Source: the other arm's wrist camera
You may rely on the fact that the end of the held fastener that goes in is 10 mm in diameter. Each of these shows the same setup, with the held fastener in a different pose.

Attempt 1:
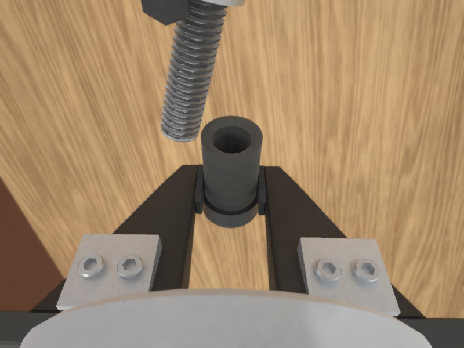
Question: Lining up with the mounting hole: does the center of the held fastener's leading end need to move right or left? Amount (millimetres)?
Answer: right, 13.4 mm

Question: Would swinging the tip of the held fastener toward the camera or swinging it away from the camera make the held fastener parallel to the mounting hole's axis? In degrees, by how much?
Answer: away, 9°

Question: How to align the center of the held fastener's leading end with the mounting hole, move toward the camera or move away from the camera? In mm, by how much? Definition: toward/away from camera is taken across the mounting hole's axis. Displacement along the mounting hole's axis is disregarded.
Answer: away, 0.4 mm
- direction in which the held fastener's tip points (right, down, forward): [-0.26, 0.75, 0.62]

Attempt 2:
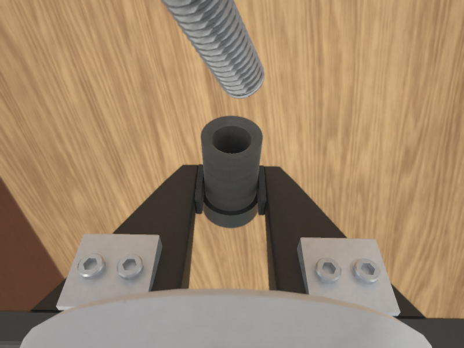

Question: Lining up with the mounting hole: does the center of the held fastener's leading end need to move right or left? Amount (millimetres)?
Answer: left, 2.4 mm

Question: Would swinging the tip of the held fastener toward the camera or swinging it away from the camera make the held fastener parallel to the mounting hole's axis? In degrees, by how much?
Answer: toward, 22°

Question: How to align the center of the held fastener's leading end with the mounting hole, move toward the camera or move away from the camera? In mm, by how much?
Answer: away, 0.9 mm
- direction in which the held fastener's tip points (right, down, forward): [0.35, 0.30, 0.89]

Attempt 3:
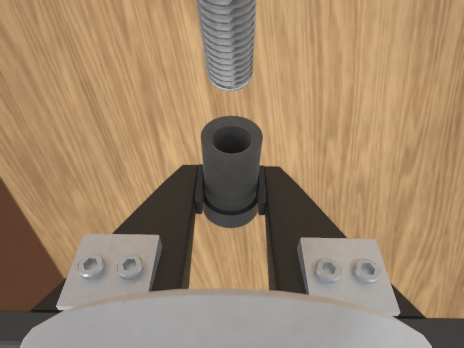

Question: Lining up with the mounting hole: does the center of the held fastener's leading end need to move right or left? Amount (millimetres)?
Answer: right, 0.6 mm

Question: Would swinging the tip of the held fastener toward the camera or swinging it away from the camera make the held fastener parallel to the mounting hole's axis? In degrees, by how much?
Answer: toward, 19°

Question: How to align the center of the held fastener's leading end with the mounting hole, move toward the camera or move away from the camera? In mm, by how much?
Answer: away, 1.4 mm
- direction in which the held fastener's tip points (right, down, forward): [0.03, 0.36, 0.93]

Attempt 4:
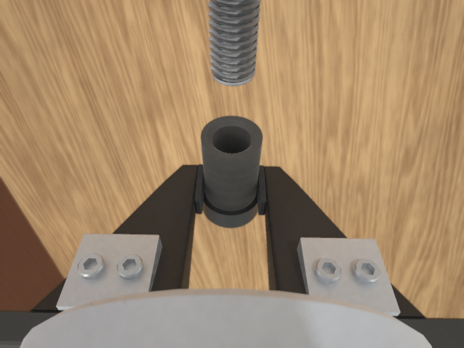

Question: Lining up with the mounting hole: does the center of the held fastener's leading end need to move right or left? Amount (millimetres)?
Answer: 0.0 mm

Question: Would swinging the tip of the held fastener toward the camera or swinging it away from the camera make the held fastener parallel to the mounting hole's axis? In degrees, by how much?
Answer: 0°

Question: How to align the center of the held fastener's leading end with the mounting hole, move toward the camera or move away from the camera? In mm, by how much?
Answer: 0.0 mm
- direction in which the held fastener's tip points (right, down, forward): [-0.01, 0.65, 0.76]

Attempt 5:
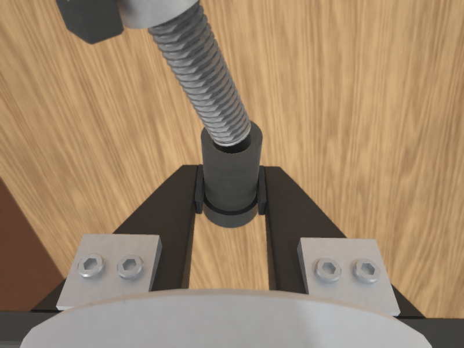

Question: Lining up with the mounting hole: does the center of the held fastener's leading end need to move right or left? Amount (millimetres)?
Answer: right, 0.1 mm

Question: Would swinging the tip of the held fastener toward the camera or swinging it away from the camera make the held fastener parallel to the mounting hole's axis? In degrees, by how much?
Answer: toward, 6°

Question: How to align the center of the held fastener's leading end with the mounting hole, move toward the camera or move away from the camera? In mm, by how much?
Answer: away, 6.0 mm
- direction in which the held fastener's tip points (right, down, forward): [0.32, 0.54, 0.78]
